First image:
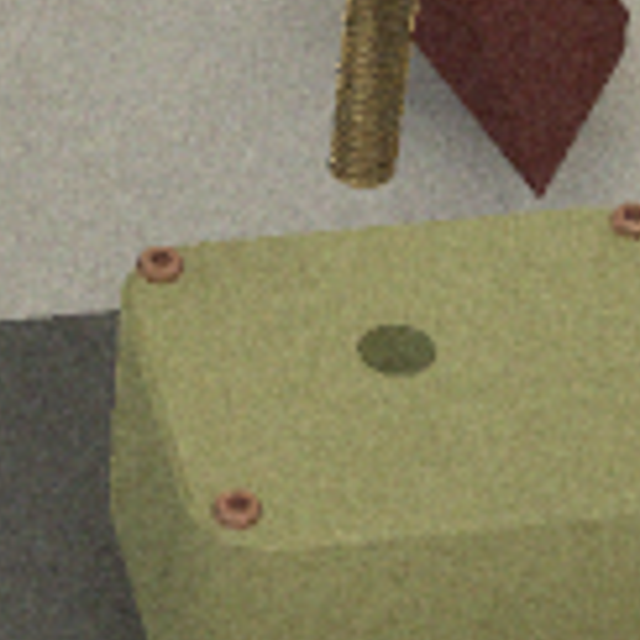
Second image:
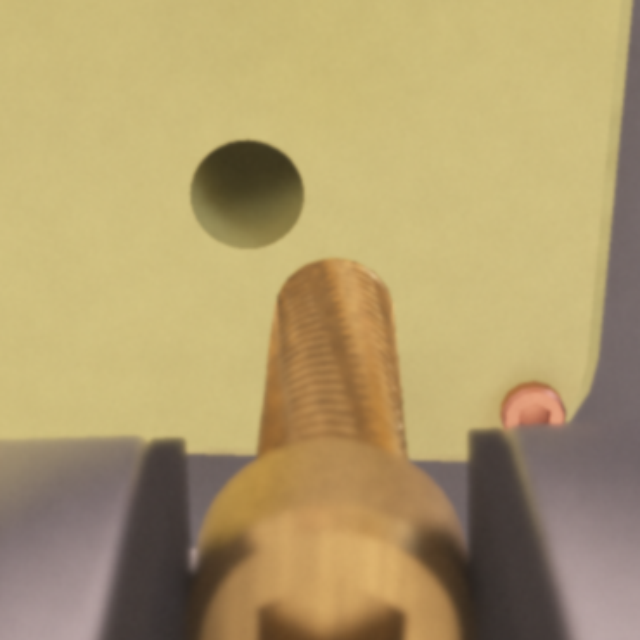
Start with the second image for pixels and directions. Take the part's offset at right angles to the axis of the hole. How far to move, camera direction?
0.7 mm away from the camera.
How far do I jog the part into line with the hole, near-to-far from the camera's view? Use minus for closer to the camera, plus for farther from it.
+0.7 mm
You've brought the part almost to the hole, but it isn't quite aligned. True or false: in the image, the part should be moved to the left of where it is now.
True
